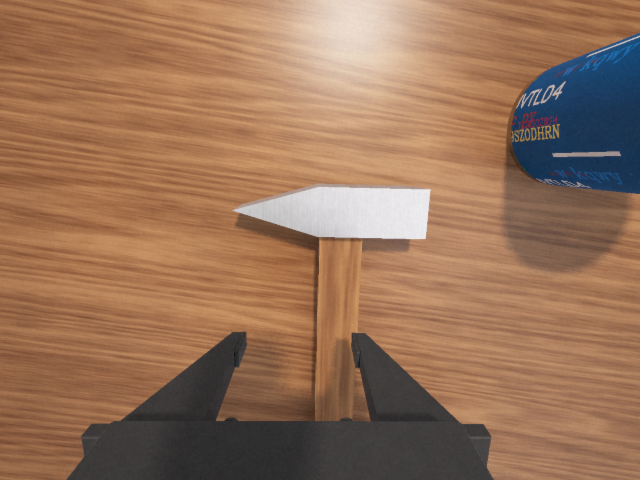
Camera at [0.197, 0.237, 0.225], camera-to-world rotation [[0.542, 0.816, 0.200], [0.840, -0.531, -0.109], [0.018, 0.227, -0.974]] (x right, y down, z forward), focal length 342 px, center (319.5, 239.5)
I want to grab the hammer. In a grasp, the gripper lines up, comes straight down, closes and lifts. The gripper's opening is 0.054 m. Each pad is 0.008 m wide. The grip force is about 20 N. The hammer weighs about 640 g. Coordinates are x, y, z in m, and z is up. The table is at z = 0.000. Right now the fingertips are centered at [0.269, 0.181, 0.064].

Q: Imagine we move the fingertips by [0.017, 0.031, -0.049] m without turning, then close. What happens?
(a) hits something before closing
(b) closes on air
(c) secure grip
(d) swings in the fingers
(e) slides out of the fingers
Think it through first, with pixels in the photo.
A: Open fingertips: [314, 296] and [395, 297]
Their height above the table: 0.015 m
Way in: clear.
The fingers overlap it by 0.007 m from their tips.
Width at the pads: 0.027 m
Once gripped, the pads press on it about 10° from head-on.
Weight: about 640 g
Center of mass: [346, 224], 0.049 m horizontally from the middle of where it's gripped
That's more twist than the pads can resist.
Answer: d
